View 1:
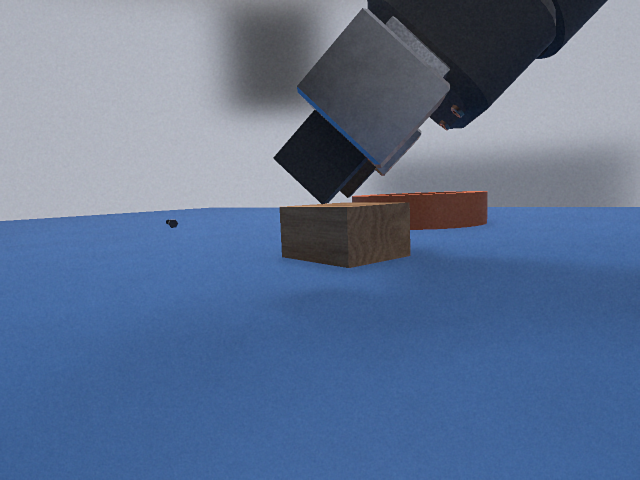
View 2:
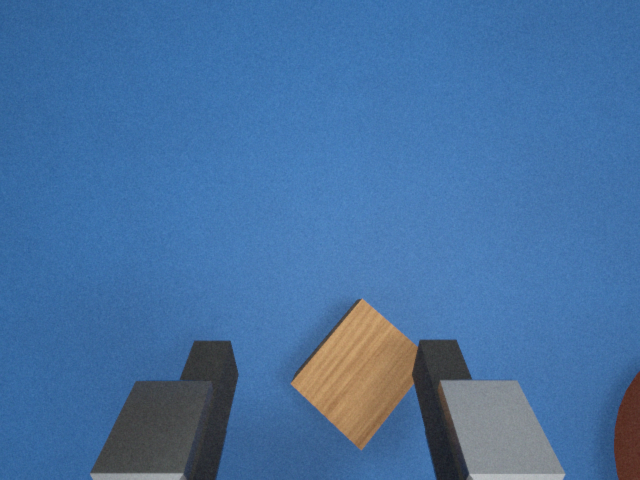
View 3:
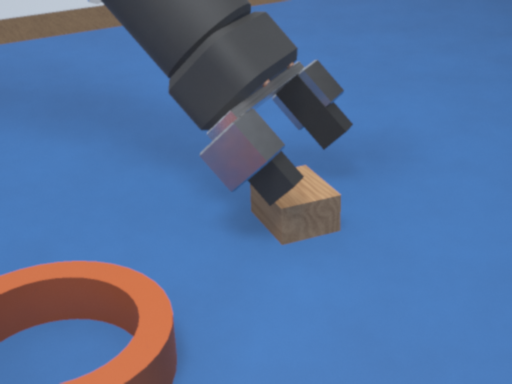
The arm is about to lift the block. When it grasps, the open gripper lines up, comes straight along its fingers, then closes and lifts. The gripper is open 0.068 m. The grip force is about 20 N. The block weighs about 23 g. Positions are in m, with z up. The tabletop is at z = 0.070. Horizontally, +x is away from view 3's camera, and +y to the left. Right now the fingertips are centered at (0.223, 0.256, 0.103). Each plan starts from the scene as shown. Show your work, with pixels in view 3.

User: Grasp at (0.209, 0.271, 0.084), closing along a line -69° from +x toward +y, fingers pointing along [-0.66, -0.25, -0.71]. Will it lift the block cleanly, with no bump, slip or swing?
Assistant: Open fingertips: (233, 214) and (342, 192)
Their height above the table: 0.014 m
Way in: clear.
The fingers overlap it by 0.024 m from their tips.
Width at the pads: 0.036 m
Once gripped, the pads press on it head-on.
Weight: about 23 g
Center of mass: (294, 203)
The pads can hold that.
Answer: Yes

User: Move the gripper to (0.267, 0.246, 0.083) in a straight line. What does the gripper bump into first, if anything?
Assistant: Path of the gripper's tip: (314, 162) to (324, 161)
Height above the table: 0.033 m to 0.013 m
After 0.007 m, a finger hits the block at (282, 194).
Answer: The block

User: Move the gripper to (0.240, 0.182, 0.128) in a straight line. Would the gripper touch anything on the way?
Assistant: Path of the gripper's tip: (314, 162) to (438, 108)
Height above the table: 0.033 m to 0.058 m
Nothing is in the way.
Answer: No

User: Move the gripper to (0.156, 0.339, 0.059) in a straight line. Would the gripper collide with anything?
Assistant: Path of the gripper's tip: (314, 162) to (165, 294)
Height above the table: 0.033 m to -0.011 m
After 0.025 m, a finger hits the block at (305, 166).
Answer: Yes

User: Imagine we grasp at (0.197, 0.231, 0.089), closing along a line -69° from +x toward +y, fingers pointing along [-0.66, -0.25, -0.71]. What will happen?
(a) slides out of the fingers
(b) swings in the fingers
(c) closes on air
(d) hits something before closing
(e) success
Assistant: Open fingertips: (305, 214) and (414, 191)
Their height above the table: 0.019 m
Way in: a finger hits the block at (292, 194).
Answer: d

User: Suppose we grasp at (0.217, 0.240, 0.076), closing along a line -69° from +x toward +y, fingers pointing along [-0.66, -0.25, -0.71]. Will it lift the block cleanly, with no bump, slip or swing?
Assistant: Open fingertips: (288, 218) and (392, 196)
Their height above the table: 0.006 m
Way in: a finger hits the block at (269, 173).
Answer: No.
